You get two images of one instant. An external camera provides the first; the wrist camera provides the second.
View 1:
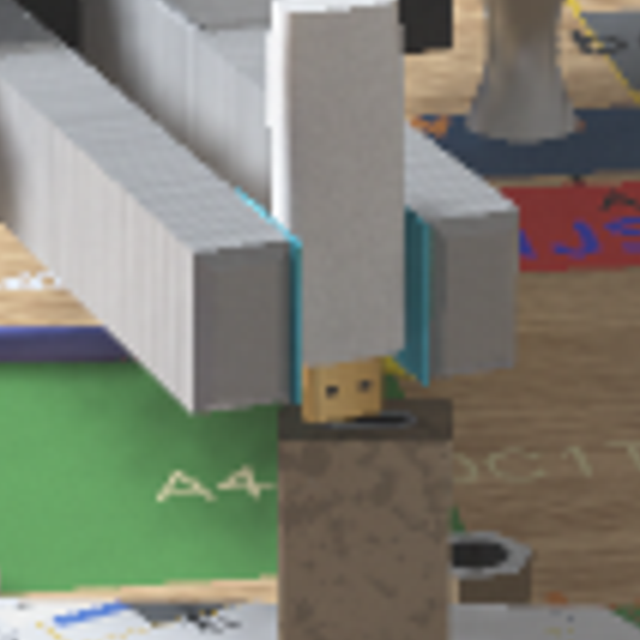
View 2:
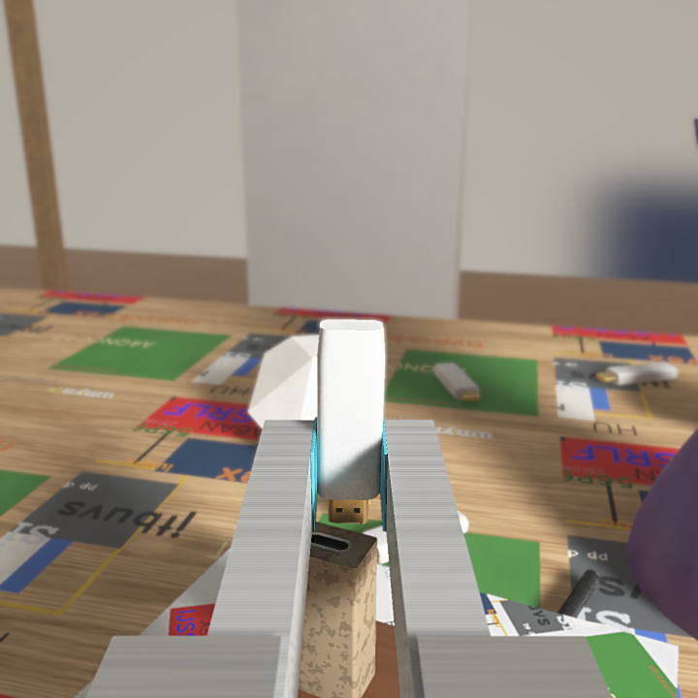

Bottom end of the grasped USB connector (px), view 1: (343, 415)
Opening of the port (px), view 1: (365, 419)
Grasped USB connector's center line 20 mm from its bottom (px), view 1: (339, 225)
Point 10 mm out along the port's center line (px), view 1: (365, 326)
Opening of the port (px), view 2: (327, 542)
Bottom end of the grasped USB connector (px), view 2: (347, 520)
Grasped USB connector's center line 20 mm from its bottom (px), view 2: (349, 434)
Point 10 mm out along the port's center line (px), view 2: (327, 499)
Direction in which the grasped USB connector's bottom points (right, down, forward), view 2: [-0.02, 0.94, 0.35]
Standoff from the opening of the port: 2.5 mm
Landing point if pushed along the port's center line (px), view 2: (347, 531)
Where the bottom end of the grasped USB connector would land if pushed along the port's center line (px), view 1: (343, 439)

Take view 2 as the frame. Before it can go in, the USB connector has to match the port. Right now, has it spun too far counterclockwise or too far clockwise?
counterclockwise

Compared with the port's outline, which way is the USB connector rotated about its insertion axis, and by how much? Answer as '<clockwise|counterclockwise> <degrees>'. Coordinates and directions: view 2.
counterclockwise 24

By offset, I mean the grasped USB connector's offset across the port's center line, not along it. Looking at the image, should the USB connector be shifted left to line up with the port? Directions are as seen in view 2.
Yes

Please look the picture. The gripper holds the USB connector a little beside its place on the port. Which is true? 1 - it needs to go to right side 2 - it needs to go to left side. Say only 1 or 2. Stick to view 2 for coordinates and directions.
2

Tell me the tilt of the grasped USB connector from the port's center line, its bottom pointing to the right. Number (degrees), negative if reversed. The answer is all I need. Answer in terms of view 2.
-1

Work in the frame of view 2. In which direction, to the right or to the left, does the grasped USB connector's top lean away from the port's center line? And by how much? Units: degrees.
1 degree right

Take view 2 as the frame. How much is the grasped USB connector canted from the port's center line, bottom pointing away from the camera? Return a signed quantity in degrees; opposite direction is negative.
1

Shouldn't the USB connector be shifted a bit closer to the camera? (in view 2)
Yes

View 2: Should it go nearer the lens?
Yes

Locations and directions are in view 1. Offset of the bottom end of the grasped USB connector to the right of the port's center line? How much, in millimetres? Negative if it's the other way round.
-2.2

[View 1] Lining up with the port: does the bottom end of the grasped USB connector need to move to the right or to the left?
Right
